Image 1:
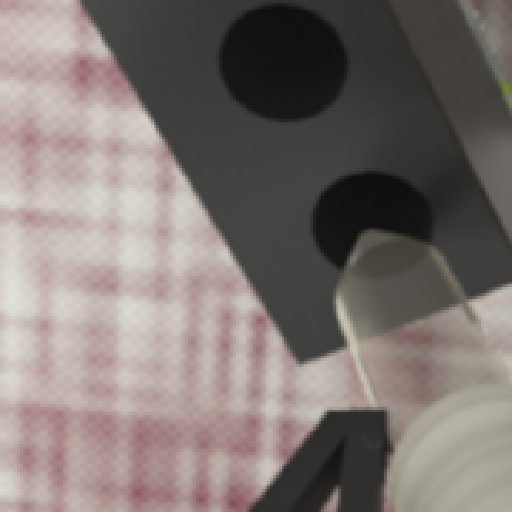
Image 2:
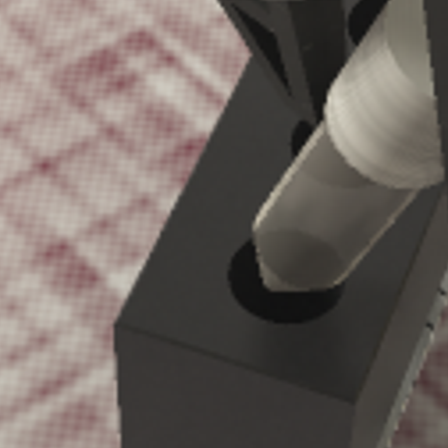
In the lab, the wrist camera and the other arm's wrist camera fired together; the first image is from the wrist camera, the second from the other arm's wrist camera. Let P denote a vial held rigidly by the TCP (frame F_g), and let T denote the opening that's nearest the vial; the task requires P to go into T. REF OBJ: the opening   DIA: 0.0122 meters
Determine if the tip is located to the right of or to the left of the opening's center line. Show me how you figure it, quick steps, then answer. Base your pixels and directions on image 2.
Tip at [275, 280], opening at [286, 276]
Gap along the axis ≈ 0.6 mm
Pushed straight in, it lands at [275, 283]
Its miss has a component of 11.2 px to the left
Scale that way ≈ 9.7 px/mm
Offset = 11.2 / 9.7 = 1.2 mm
Answer: left

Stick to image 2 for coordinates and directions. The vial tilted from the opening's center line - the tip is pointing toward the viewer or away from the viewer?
away

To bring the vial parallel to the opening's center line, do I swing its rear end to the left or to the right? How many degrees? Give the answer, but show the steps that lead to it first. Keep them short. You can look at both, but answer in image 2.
Tip at [275, 280]
30 mm back along its center line: [381, 142]
If it were straight, that would be at [287, 83]
The difference has a component of 96.9 px to the right
At about 11.34 px/mm, that's 96.9 / 11.34 = 8.5 mm
Its rear end leans asin(8.5 / 30) = 16° that way, so its tip points to the left
Answer: 16° left

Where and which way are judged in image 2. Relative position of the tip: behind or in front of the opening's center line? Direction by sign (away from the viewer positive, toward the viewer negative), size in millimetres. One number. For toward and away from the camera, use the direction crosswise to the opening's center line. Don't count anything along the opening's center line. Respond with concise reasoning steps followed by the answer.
Image 2: tip at [275, 280], opening at [286, 276]
Image 1: tip at [370, 243], opening at [372, 226]
Let g be the gap along the axis, d the offset away from image 2's camera, and s the offset to the right in image 2
s ≈ -1.2 mm
In image 2 it looks -0.5 mm out along the axis: 0.59 g + 0.81 d = -0.5
In image 1 it looks 1.6 mm out along the axis: 0.53 g - 0.52 d - 0.67 s = 1.6
Solving: g = 0.5 mm, d = -1.0 mm
Answer: -1.0
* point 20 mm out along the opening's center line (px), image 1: [348, 358]
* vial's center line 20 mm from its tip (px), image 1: [425, 357]
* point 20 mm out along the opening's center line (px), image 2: [295, 151]
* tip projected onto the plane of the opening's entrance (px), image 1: [371, 239]

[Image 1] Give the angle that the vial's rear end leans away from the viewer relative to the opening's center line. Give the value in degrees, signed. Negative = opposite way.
-8

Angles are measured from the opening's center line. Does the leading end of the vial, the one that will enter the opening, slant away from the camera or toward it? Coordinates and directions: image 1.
away
